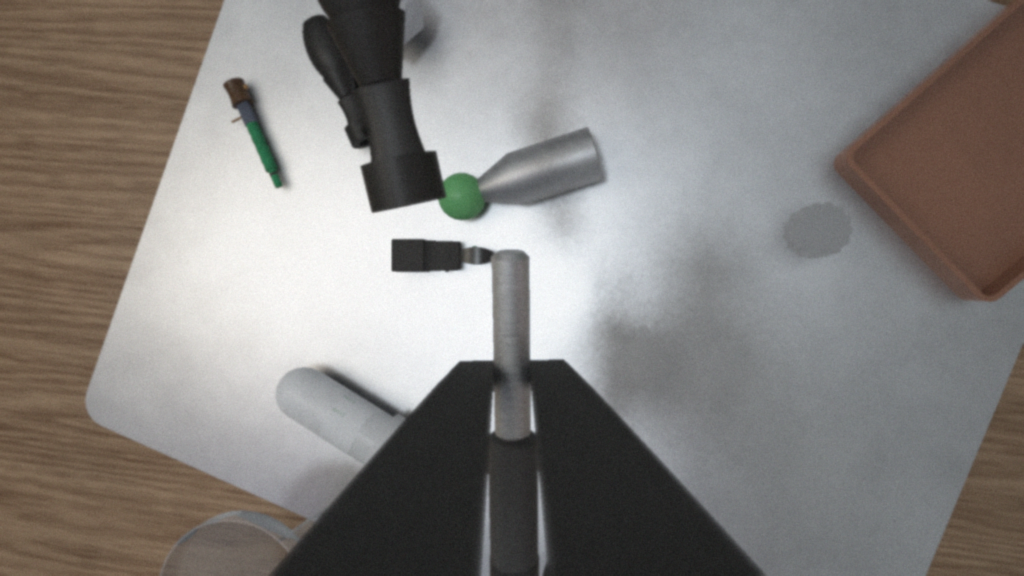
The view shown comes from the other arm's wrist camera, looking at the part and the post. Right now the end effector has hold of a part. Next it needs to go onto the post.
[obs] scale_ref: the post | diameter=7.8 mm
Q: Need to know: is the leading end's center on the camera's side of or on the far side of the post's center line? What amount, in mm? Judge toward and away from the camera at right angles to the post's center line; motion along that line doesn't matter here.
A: far side, 8.1 mm

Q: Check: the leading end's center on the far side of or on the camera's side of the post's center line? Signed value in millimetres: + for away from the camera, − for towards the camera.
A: 8.1

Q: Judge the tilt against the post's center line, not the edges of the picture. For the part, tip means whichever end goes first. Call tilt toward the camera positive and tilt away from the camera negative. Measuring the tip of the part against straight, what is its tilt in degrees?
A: +6°

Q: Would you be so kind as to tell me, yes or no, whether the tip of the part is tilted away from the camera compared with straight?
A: No

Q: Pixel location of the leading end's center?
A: [409, 205]

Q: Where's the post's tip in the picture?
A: [510, 251]

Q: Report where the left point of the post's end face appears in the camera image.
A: [496, 251]

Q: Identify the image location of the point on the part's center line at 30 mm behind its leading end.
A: [375, 57]

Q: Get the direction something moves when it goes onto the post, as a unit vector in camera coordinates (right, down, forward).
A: [0.01, 0.97, 0.24]

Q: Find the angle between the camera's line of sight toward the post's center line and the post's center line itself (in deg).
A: 79°

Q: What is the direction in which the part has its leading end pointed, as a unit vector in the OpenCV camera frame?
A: [0.21, 0.97, 0.14]

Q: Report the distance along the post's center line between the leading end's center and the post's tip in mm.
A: 8.6 mm

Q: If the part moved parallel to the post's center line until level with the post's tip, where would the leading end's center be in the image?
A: [411, 246]
